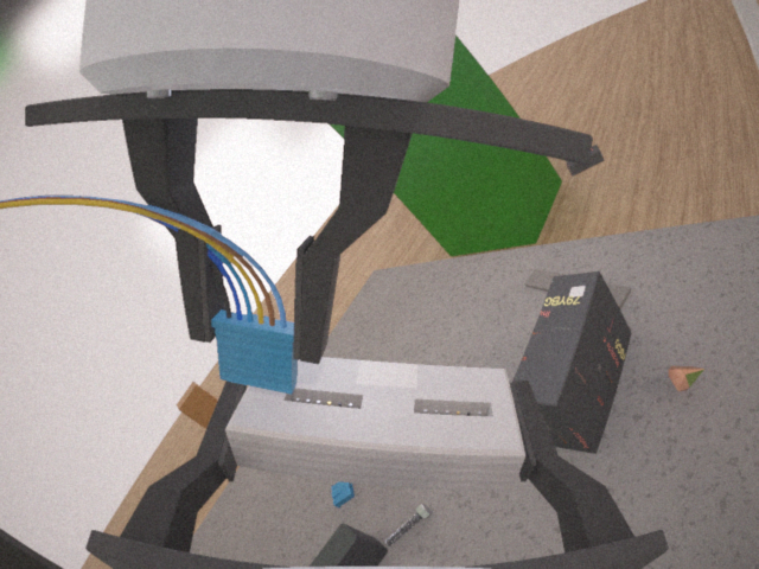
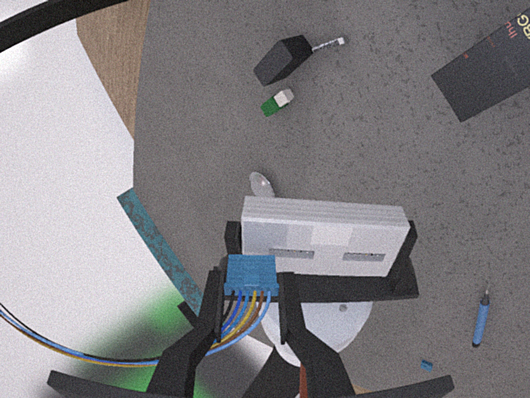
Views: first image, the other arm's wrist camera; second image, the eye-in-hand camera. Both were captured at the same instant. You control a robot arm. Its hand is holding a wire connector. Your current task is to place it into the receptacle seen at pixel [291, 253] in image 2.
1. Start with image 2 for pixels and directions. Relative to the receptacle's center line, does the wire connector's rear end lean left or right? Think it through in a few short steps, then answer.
Leading end at (251, 258)
10 mm back along its center line: (251, 275)
If it were straight, that would be at (249, 275)
The difference has a component of 2.0 px right
At about 2.28 px/mm, that's 2.0 / 2.28 = 0.9 mm
Its rear end leans asin(0.9 / 10) = 5° that way, so its leading end points left
=> right
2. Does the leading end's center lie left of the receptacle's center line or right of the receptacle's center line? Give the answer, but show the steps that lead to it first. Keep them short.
Leading end at (251, 258), receptacle at (291, 253)
Gap along the axis ≈ 3.8 mm
Pushed straight in, it lands at (252, 252)
Its miss has a component of 38.8 px left
Scale that way ≈ 2.14 px/mm
Offset = 38.8 / 2.14 = 18.1 mm
=> left
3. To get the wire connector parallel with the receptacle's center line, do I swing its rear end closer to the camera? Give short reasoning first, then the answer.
Leading end at (251, 258)
10 mm back along its center line: (251, 275)
If it were straight, that would be at (249, 275)
The difference has a component of 0.7 px closer to the camera
At about 1.37 px/mm, that's 0.7 / 1.37 = 0.5 mm
Its rear end leans asin(0.5 / 10) = 3° that way, so its leading end points farther from the camera
=> no
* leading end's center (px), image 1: (258, 382)
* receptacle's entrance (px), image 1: (323, 397)
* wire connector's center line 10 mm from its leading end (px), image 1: (256, 352)
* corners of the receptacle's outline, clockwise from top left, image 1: (289, 387), (363, 394), (360, 408), (283, 400)
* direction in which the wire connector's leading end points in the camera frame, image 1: [-0.11, 0.91, 0.40]
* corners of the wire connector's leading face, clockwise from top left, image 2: (228, 253), (274, 254), (274, 262), (229, 262)
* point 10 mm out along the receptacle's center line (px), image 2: (291, 270)
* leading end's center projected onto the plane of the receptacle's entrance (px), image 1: (260, 392)
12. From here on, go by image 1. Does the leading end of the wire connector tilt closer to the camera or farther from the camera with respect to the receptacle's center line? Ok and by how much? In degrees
1° closer
